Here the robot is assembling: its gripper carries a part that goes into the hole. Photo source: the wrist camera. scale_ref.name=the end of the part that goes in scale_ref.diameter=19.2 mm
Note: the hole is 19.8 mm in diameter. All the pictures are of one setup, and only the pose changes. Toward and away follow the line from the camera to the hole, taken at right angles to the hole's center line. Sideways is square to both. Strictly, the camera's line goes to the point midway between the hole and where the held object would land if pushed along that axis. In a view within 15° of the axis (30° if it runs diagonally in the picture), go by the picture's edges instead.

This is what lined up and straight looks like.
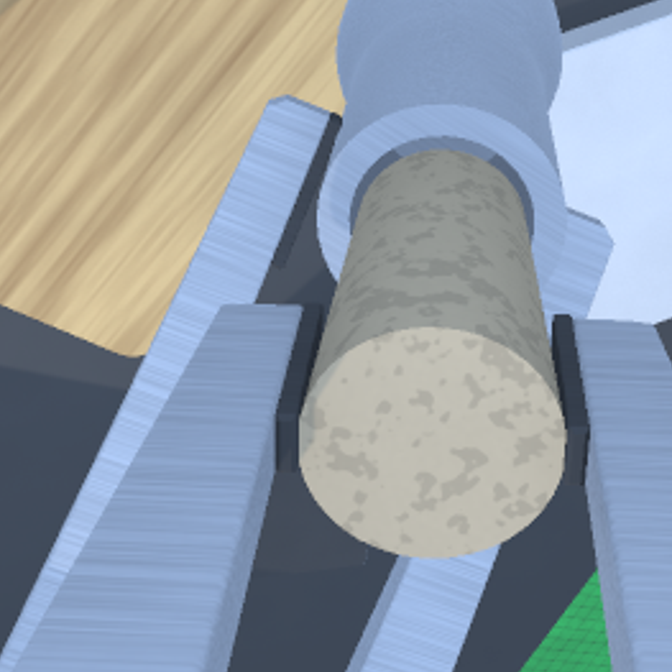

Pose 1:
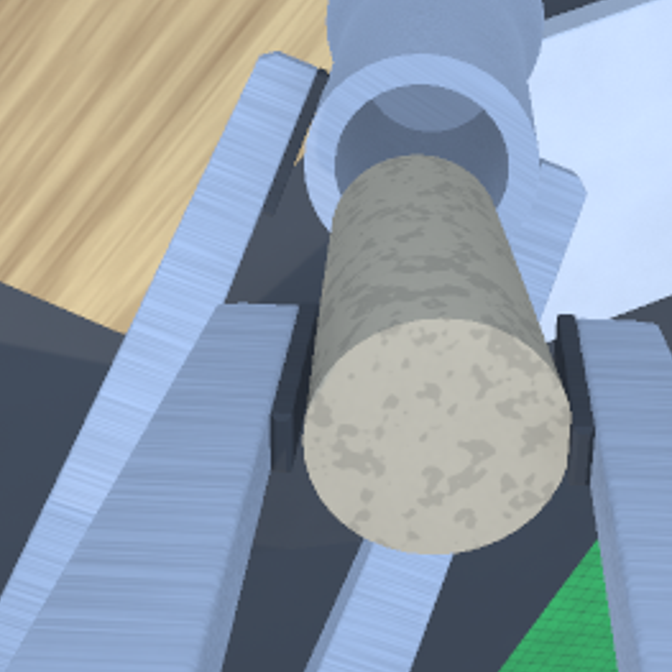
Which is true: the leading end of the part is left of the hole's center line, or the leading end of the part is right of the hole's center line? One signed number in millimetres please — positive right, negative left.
0.0
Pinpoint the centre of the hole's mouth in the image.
[421, 168]
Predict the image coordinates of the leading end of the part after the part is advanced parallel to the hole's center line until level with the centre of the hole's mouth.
[419, 194]
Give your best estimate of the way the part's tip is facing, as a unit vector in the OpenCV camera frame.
[-0.07, -0.34, 0.94]

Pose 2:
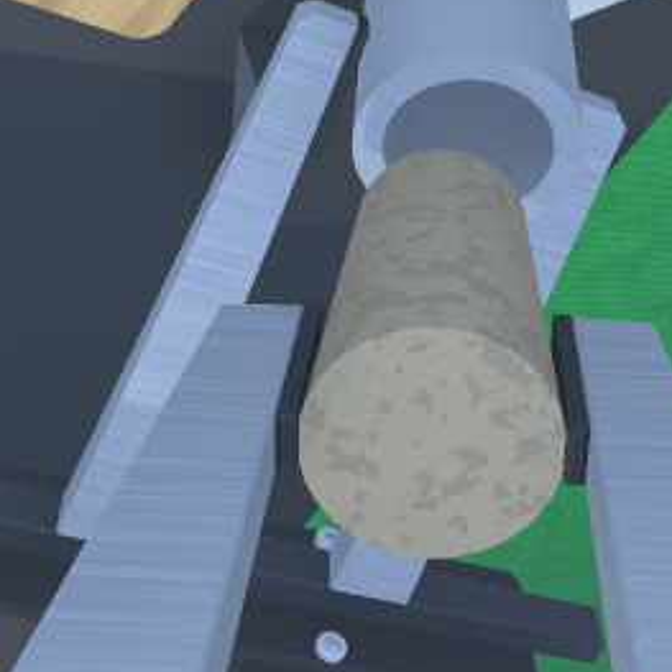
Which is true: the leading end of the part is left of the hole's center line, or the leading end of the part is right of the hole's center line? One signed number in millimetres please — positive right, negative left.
-3.0
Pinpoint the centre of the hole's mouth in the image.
[468, 149]
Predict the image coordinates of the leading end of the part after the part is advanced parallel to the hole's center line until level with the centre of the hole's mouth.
[442, 142]
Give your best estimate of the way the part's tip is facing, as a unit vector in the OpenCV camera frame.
[0.01, -0.37, 0.93]

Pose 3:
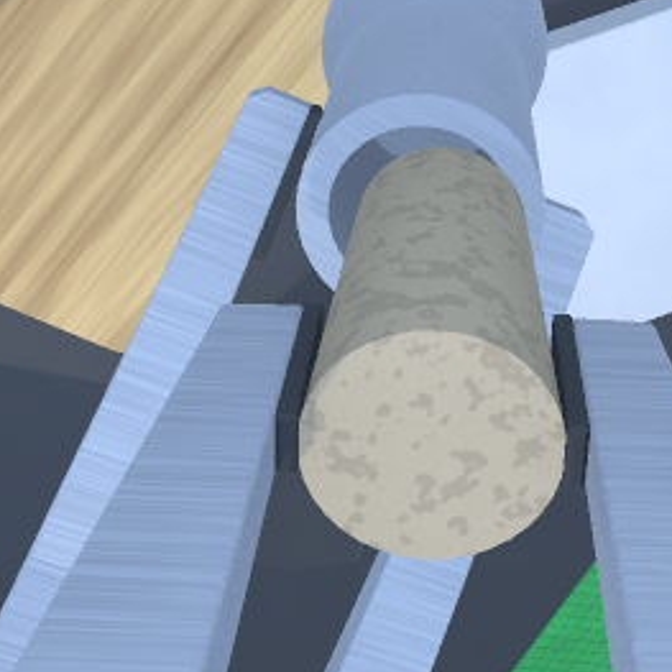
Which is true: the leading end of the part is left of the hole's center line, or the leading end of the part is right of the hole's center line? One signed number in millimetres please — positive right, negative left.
+2.3
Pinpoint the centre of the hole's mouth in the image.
[420, 213]
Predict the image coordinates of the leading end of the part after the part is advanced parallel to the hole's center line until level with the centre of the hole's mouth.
[441, 218]
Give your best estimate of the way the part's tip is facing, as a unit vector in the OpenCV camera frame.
[0.01, -0.38, 0.92]

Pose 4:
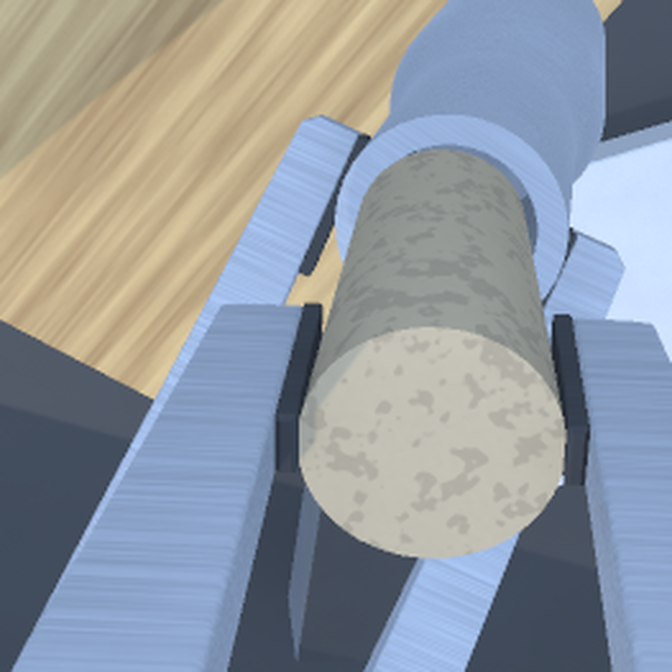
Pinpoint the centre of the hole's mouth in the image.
[450, 229]
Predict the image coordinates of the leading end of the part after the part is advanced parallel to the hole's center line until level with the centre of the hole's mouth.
[452, 203]
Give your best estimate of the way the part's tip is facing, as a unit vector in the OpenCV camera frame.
[0.01, -0.37, 0.93]

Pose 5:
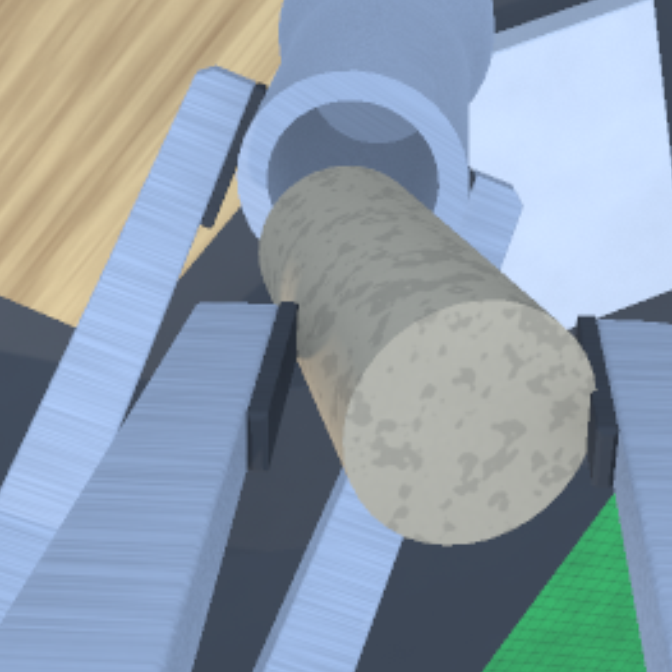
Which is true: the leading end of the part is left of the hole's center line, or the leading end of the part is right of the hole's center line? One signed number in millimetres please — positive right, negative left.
+0.5
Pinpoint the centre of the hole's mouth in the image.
[352, 182]
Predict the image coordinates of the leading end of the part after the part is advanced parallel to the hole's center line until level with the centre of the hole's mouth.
[353, 197]
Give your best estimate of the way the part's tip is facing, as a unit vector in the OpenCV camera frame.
[-0.31, -0.29, 0.91]

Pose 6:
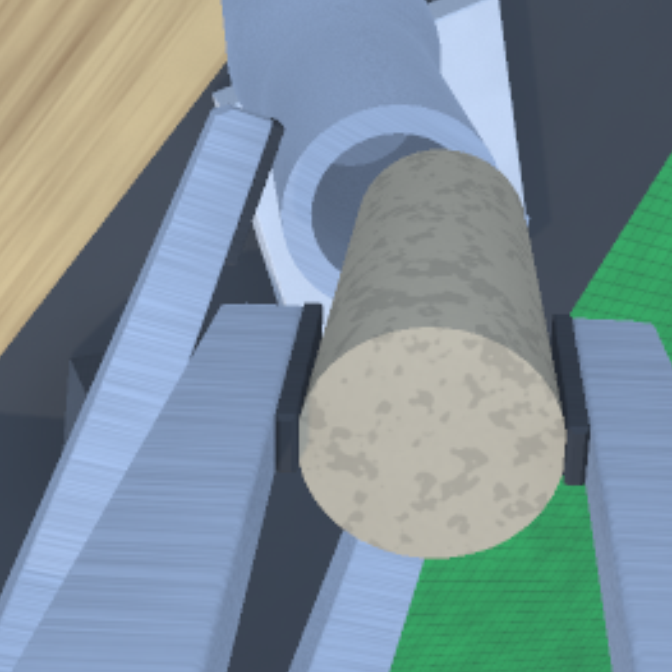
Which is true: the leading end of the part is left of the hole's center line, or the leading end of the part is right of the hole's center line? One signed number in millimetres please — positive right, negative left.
+4.1
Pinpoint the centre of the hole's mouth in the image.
[394, 212]
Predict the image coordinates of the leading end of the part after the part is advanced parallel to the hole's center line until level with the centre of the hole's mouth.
[416, 172]
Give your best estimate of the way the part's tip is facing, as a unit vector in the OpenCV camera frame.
[0.01, -0.37, 0.93]

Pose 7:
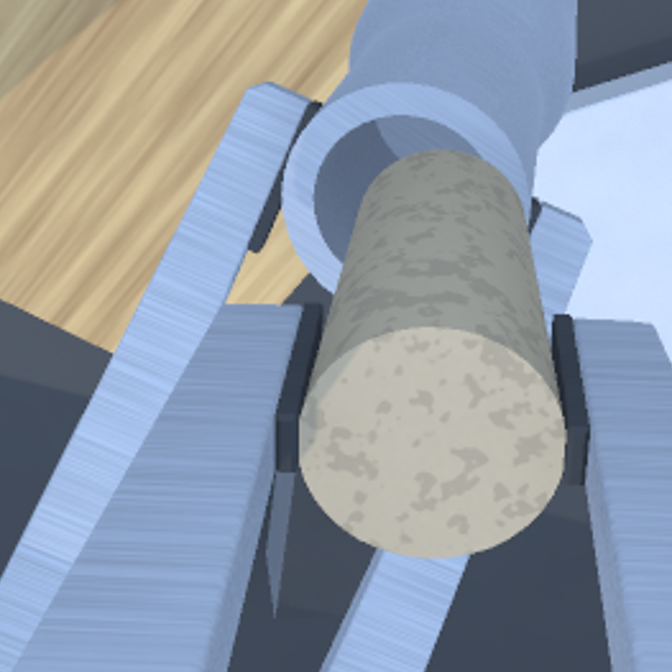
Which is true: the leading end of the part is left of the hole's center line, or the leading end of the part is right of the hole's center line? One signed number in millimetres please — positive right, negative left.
+4.5
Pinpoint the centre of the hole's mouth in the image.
[404, 205]
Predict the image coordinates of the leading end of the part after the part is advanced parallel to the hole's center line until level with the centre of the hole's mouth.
[443, 223]
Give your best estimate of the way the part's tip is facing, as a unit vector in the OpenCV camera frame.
[0.01, -0.37, 0.93]
